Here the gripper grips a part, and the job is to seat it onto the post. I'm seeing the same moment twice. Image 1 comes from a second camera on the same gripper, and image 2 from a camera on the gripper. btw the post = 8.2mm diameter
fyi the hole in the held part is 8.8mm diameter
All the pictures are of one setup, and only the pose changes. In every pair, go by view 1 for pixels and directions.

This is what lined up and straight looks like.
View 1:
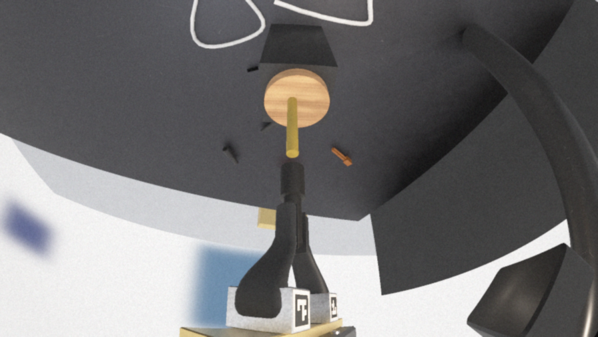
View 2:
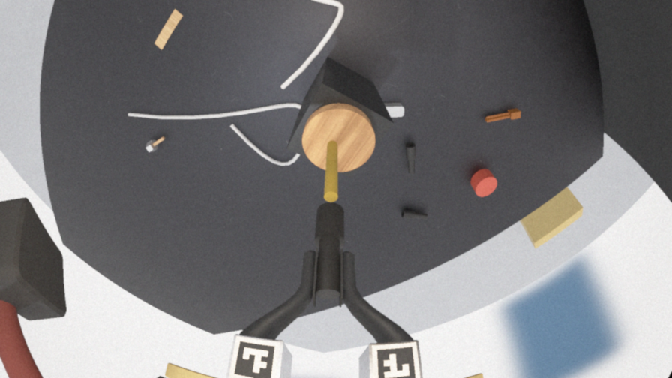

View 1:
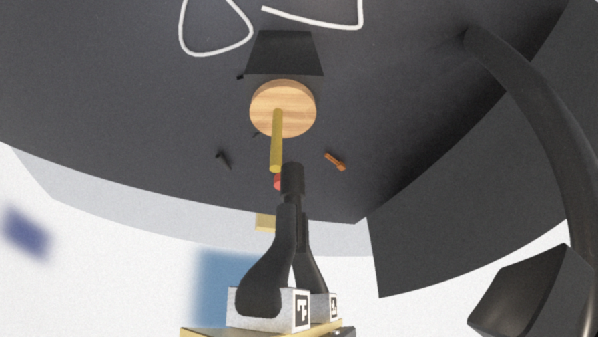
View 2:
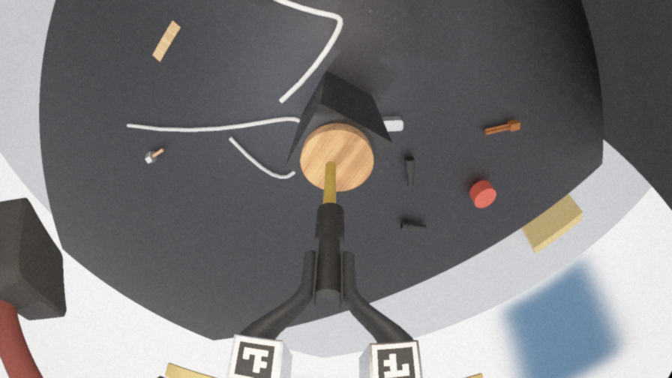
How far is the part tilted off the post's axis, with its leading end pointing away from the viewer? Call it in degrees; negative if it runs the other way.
0

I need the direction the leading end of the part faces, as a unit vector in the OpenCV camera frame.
[0.00, -0.80, 0.61]

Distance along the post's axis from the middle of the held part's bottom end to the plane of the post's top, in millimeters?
2.9 mm

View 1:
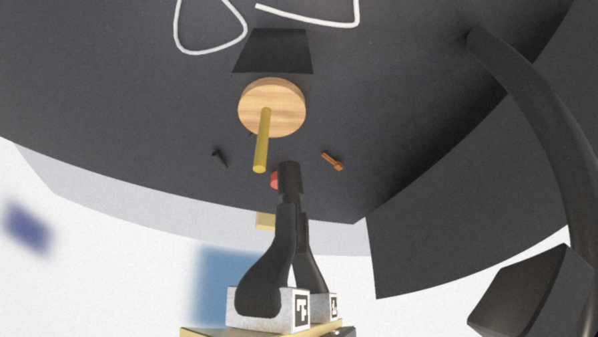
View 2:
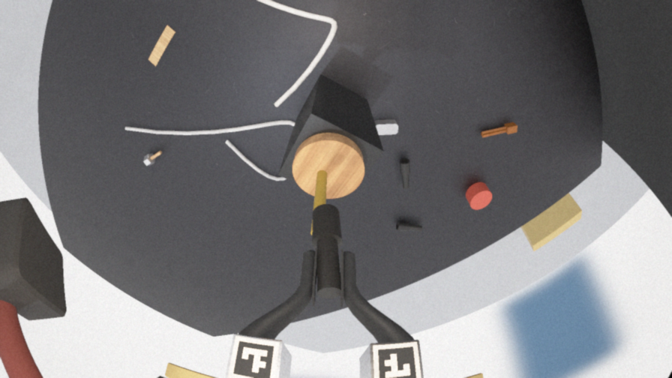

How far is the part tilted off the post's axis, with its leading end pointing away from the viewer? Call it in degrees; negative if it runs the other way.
-2

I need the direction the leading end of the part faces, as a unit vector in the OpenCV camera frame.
[-0.07, -0.82, 0.57]

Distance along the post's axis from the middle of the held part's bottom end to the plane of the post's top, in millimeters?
0.7 mm

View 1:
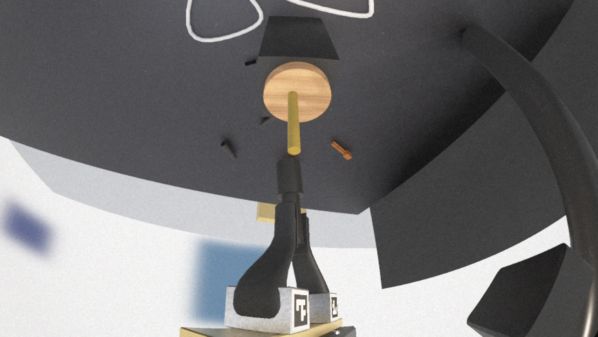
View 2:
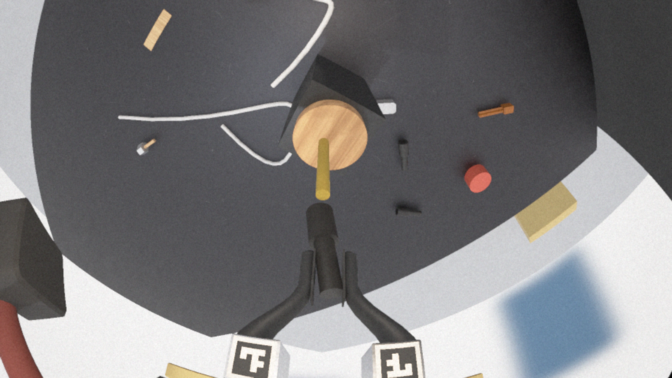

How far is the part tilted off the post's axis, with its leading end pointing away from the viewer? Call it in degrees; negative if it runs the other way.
-6

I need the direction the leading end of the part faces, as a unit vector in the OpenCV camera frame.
[-0.07, -0.87, 0.49]

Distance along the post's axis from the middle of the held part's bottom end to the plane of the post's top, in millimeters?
10.1 mm

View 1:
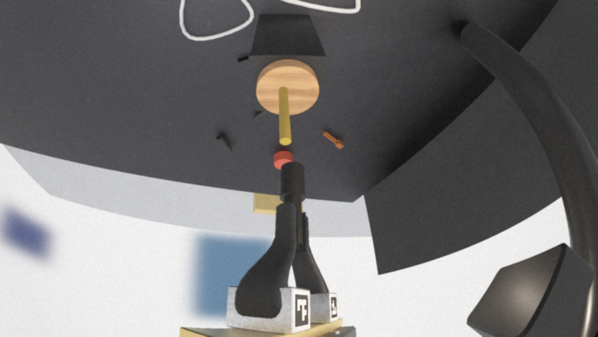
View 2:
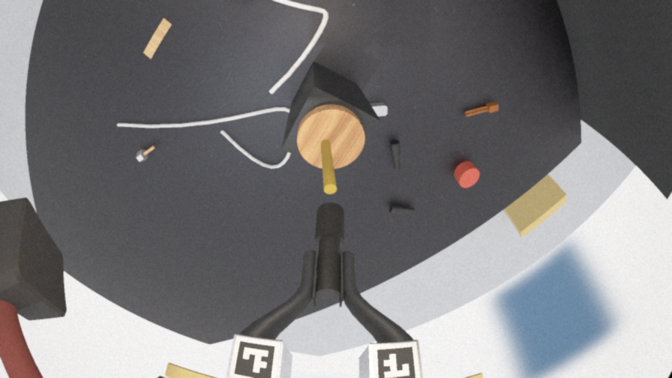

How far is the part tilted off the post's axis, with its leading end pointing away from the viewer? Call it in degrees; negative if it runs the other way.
4

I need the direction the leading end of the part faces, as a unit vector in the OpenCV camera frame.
[0.00, -0.80, 0.61]

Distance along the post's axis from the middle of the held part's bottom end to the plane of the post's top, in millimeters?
24.8 mm
